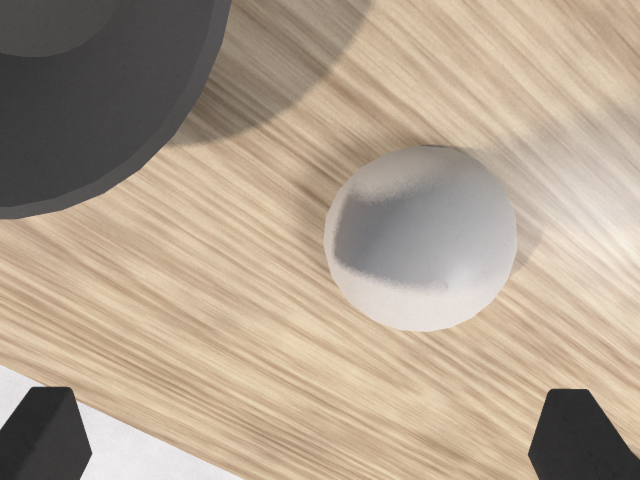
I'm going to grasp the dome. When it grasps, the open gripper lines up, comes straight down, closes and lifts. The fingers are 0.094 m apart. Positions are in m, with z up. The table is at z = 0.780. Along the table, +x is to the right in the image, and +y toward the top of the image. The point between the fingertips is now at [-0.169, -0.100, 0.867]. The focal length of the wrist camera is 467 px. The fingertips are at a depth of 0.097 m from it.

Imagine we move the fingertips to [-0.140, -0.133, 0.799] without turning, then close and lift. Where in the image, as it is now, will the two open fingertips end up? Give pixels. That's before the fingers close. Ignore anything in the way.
[265, 334] and [519, 336]

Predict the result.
A finger catches its edge, and pushes it aside.

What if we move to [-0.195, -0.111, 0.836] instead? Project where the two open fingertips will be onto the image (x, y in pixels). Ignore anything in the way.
[50, 360] and [391, 362]

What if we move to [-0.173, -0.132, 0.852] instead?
[124, 460] and [475, 460]

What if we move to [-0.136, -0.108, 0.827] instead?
[267, 329] and [588, 331]

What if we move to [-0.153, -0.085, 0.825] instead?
[200, 257] and [543, 260]

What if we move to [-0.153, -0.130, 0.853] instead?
[196, 459] and [550, 460]

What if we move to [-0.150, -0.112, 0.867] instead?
[186, 459] and [612, 460]

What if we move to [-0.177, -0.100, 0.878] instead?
[18, 470] and [522, 471]
